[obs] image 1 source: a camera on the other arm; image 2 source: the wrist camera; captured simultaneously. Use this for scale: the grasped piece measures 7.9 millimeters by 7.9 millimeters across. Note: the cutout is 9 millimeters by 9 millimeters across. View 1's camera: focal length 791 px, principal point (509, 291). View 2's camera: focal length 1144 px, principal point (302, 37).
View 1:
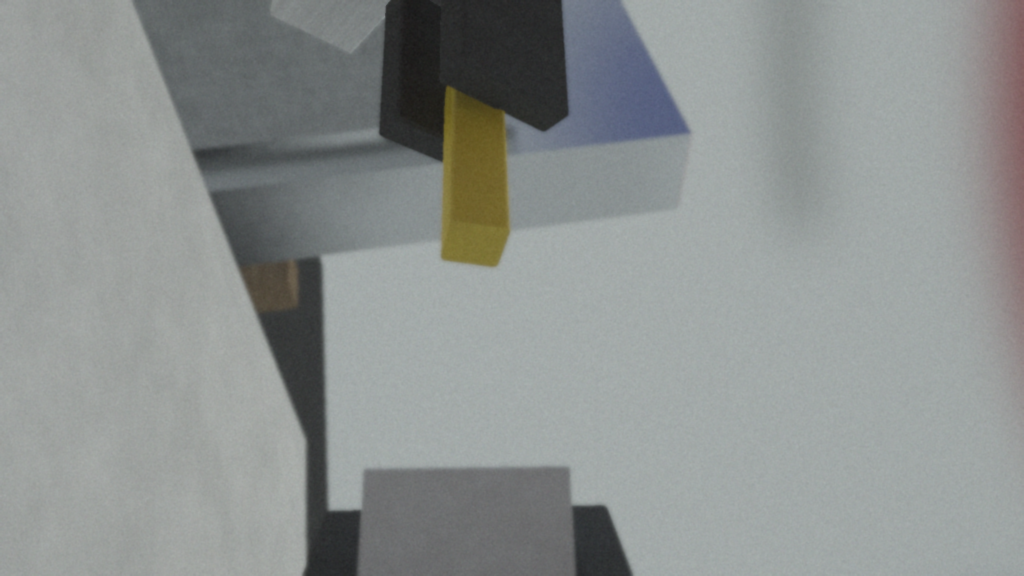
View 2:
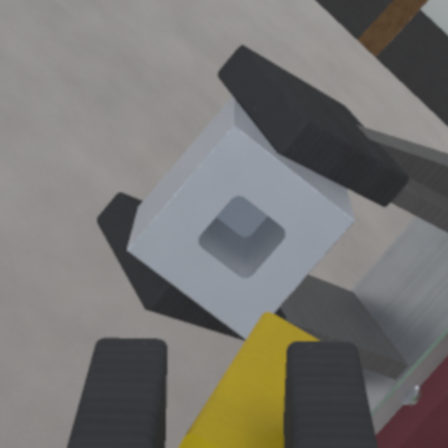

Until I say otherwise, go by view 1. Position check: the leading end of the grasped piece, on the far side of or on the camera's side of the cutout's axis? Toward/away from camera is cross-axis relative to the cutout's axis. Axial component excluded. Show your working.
View 1: leading end at (474, 245), cutout at (467, 483)
View 2: leading end at (279, 358), cutout at (242, 237)
Let g be the gap along the axis, d the offset away from view 1's camera, and s the offset to the right in view 1
s ≈ 1.0 mm
In view 1 it looks 30.3 mm out along the axis: 0.98 g - 0.18 d = 30.3
In view 2 it looks 4.1 mm across the axis (right is positive): -0.78 d + 0.63 s = 4.1
Solving: g = 30.1 mm, d = -4.4 mm
=> camera's side
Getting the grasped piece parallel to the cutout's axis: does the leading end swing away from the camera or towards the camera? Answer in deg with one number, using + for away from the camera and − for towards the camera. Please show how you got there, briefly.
Leading end at (474, 245)
20 mm back along its center line: (474, 142)
If it were straight, that would be at (474, 118)
The difference has a component of 20.5 px away from the camera
At about 4.13 px/mm, that's 20.5 / 4.13 = 5.0 mm
Its rear end leans asin(5.0 / 20) = 14° that way, so its leading end points towards the camera
=> 14
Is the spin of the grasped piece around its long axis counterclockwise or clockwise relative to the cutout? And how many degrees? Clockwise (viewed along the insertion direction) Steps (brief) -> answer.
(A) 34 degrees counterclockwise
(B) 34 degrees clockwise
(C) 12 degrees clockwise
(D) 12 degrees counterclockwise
Across its leading end, its midline runs from (444, 240) to (504, 249)
Matched to the cutout, that would run from (444, 245) to (505, 244)
So it's rolled about 12° counterclockwise
=> D
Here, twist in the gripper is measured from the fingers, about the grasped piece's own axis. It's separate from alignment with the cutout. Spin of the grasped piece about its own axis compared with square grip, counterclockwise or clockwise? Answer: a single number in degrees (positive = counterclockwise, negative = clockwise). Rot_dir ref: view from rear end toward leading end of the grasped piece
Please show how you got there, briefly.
Across its leading end, its midline runs from (444, 240) to (504, 249)
Square in the fingers, that would run from (450, 232) to (498, 257)
So it's rolled about 26° clockwise
=> -26
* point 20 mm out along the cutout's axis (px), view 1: (467, 328)
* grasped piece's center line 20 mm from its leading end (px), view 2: (243, 429)
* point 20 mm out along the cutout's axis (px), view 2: (241, 301)
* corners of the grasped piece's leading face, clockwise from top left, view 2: (264, 308), (329, 346), (294, 408), (230, 371)
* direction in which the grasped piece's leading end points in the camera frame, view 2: [0.14, -0.04, 0.99]
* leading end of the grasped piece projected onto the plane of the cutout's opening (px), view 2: (273, 252)
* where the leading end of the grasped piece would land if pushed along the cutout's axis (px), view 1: (475, 476)
